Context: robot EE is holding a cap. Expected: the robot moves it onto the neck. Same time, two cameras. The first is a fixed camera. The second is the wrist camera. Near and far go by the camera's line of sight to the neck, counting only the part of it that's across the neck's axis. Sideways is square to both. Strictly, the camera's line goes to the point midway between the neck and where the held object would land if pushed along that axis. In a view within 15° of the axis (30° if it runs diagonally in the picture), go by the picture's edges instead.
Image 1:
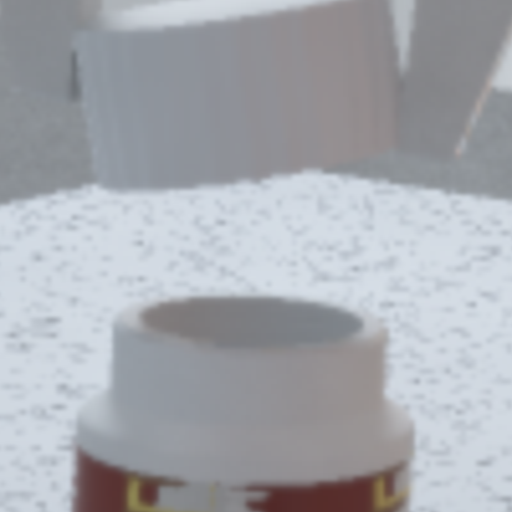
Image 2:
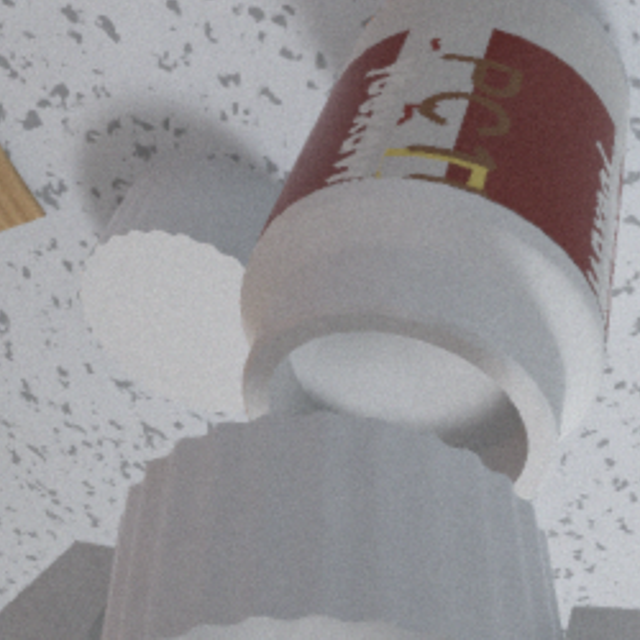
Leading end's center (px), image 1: (255, 159)
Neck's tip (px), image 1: (252, 319)
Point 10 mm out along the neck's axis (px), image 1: (255, 252)
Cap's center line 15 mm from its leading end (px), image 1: (239, 57)
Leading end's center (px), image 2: (334, 562)
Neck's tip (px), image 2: (395, 430)
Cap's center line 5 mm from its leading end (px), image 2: (334, 601)
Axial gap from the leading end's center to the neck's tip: 24.8 mm
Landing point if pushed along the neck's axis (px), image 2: (379, 394)
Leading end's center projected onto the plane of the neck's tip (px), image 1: (247, 328)

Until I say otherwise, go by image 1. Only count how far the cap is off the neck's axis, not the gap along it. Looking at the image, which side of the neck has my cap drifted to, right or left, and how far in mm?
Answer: Left, 0.7 mm

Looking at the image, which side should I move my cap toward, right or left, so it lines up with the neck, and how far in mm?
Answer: Right, 0.7 mm

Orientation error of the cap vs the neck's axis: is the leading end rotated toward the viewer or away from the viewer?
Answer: Toward

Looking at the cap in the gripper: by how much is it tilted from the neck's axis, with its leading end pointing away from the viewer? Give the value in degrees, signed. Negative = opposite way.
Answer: -2.4

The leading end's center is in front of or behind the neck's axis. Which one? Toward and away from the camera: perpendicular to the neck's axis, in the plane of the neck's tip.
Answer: In front

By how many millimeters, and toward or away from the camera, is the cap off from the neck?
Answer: 6.2 mm toward the camera.
